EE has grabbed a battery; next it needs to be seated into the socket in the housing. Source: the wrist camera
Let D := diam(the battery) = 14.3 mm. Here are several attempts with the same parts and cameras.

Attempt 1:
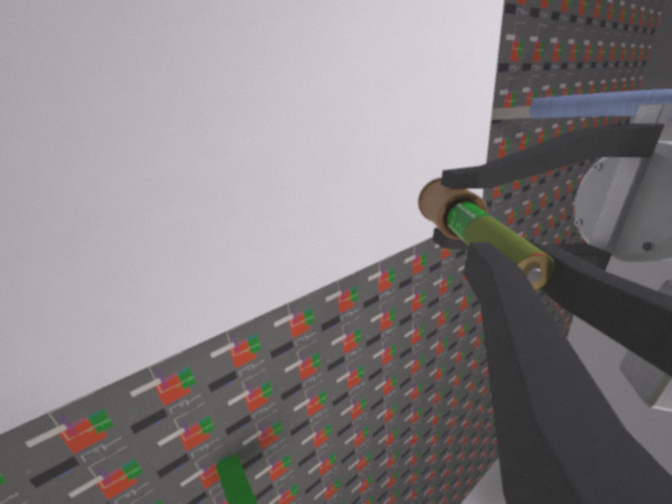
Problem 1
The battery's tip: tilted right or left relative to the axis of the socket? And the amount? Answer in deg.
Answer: 4° left

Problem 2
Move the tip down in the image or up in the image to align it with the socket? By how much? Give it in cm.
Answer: 0.0 cm
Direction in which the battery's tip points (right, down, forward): [-0.05, -0.45, 0.89]

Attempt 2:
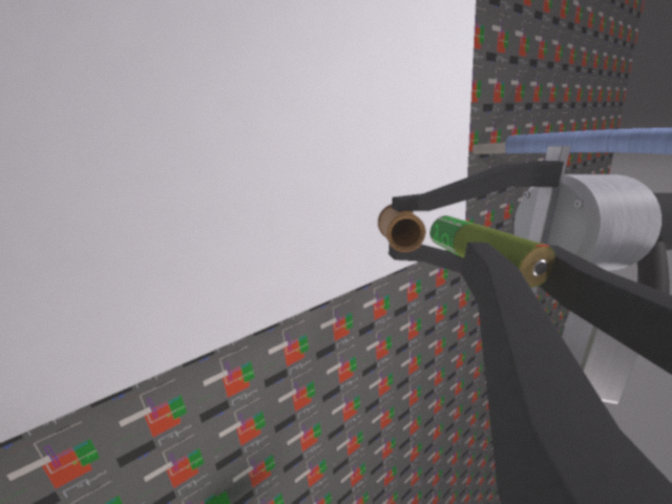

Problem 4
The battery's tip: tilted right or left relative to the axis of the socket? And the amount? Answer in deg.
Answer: 16° left

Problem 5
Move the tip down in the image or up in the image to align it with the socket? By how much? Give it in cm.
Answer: 0.9 cm down
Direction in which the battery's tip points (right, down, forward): [-0.25, -0.29, 0.92]
